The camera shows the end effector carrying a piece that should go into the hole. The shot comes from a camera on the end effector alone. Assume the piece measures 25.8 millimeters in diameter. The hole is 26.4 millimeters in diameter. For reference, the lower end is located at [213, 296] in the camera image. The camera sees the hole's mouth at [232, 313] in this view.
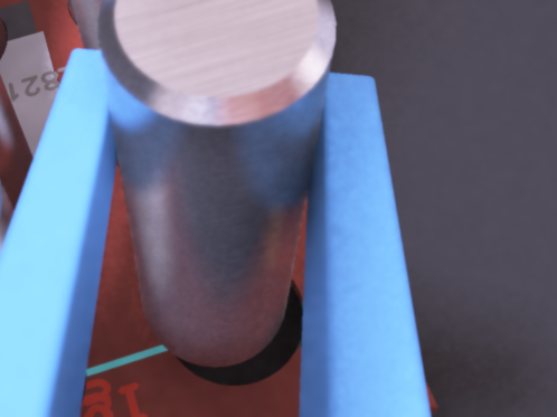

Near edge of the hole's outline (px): [243, 385]
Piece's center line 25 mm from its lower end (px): [214, 240]
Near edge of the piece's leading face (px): [221, 358]
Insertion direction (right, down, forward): [0.11, 0.64, 0.76]
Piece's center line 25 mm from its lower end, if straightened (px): [203, 232]
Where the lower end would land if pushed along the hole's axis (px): [216, 315]
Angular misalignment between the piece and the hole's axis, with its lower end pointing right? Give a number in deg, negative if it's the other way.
-3
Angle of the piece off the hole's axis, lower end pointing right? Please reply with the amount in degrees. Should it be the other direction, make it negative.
-3
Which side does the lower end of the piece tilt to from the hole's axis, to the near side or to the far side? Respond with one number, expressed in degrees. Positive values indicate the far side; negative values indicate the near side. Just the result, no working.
4
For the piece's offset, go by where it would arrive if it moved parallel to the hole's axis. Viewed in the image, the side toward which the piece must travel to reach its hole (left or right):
Right
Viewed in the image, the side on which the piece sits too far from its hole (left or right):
Left
